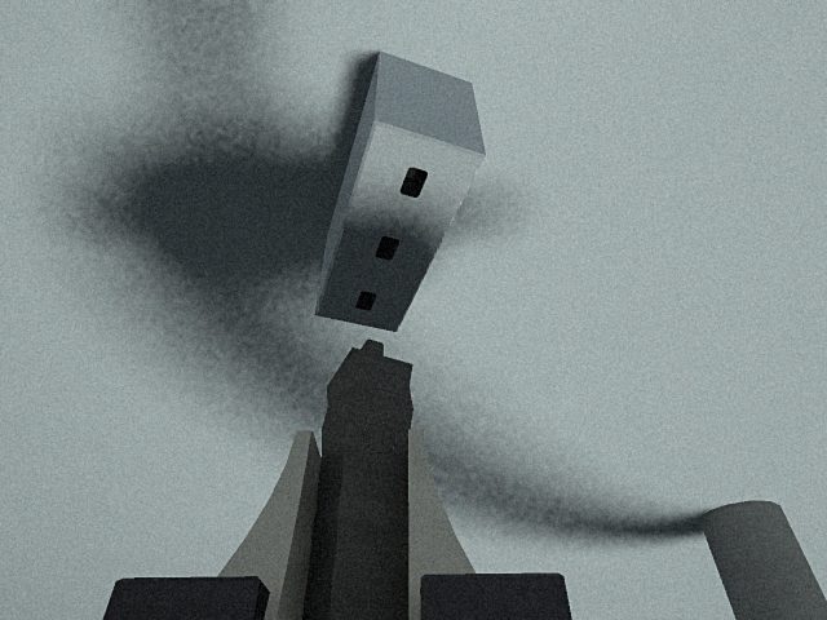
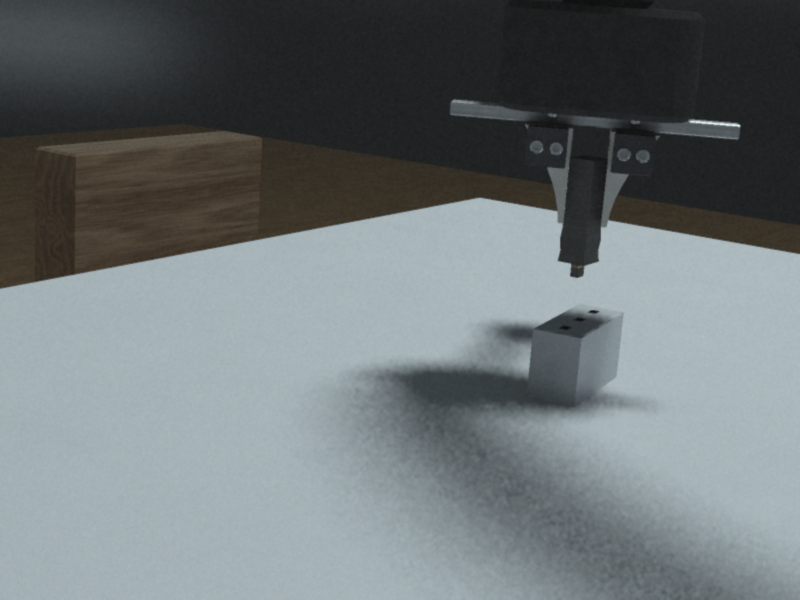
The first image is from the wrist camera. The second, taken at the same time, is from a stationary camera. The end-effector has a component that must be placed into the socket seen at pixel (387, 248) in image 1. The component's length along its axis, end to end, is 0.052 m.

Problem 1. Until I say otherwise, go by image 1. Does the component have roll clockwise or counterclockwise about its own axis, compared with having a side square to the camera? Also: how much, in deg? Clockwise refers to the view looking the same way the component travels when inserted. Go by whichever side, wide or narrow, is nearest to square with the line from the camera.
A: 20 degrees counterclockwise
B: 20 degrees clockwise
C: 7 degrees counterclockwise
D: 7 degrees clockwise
B

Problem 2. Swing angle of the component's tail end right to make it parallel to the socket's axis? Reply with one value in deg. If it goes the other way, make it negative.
0

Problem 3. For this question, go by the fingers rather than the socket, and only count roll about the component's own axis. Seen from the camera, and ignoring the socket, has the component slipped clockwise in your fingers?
Yes

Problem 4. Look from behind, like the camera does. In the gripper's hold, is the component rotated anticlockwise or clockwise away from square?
It's rotated clockwise by 26 degrees.

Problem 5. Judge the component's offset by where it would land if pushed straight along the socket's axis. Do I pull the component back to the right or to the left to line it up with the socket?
right

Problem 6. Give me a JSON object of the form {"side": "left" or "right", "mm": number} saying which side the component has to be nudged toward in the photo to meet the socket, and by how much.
{"side": "right", "mm": 2.6}

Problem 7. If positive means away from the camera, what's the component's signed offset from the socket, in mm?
+9.3 mm

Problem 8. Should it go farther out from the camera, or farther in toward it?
Farther in toward the camera, 9.3 mm.
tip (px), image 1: x=370, y=349
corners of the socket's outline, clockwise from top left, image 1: x=382, y=235, x=400, y=239, x=391, y=261, x=374, y=256
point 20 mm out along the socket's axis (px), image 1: x=384, y=315
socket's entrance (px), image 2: x=579, y=319
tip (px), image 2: x=576, y=276
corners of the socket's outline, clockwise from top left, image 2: x=572, y=320, x=578, y=317, x=586, y=318, x=581, y=321
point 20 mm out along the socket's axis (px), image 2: x=584, y=276
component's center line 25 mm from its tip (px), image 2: x=582, y=220
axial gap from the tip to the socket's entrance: 21.6 mm
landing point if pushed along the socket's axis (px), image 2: x=571, y=323
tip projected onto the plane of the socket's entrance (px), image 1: x=374, y=277
